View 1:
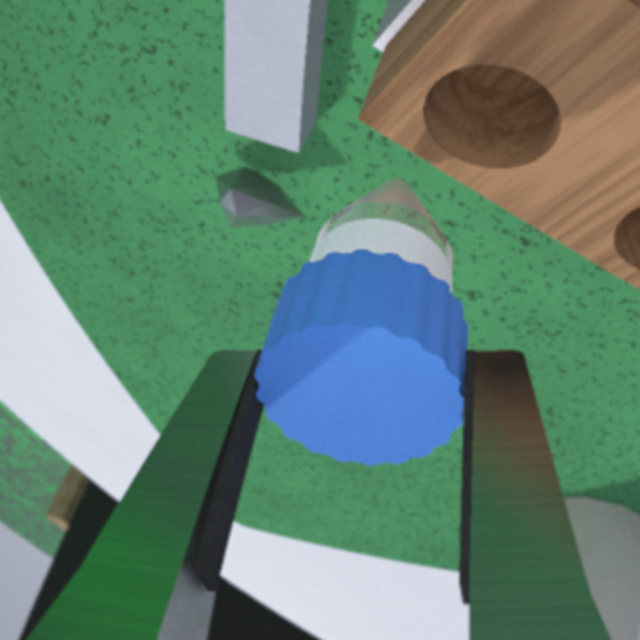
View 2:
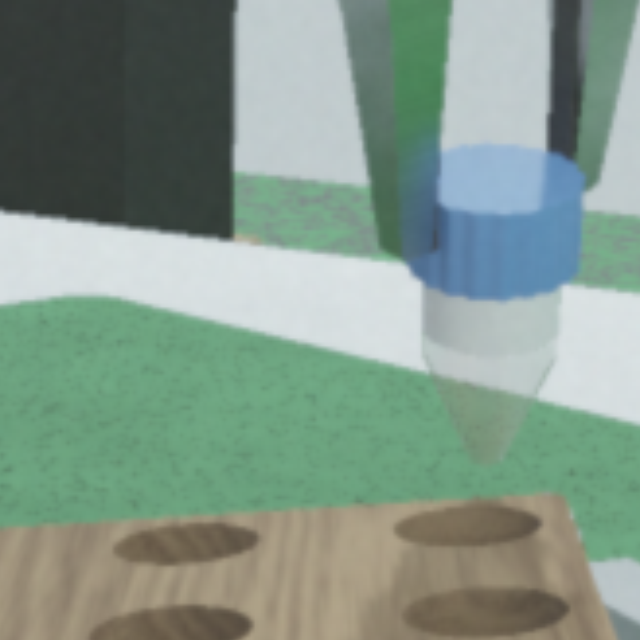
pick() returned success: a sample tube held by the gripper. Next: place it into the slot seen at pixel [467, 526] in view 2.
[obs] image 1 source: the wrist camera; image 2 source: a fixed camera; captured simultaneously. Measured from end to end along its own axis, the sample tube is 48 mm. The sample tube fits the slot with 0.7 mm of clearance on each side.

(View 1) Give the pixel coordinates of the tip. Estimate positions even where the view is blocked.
(396,191)
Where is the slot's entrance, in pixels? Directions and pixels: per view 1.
(491,119)
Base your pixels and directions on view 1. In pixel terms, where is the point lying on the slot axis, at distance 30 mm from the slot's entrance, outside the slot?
(464,266)
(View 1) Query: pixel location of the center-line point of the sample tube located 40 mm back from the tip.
(366,357)
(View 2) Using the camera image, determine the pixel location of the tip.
(485,457)
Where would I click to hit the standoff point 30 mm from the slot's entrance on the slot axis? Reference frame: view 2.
(457,330)
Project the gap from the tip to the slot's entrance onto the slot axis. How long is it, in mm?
5 mm
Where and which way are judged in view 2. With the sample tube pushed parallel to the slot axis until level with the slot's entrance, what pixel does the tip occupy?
(486,489)
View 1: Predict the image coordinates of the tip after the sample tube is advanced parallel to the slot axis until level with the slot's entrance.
(402,170)
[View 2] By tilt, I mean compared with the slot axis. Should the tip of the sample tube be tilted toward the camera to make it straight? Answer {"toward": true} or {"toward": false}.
{"toward": true}
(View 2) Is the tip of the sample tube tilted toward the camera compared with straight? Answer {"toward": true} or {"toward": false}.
{"toward": false}
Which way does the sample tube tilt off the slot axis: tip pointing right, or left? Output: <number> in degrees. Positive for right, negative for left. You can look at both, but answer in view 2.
-4
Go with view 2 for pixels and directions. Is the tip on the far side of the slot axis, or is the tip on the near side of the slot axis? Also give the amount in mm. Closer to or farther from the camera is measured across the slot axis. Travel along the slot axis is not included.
far side, 21 mm
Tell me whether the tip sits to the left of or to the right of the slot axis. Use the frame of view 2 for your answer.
right
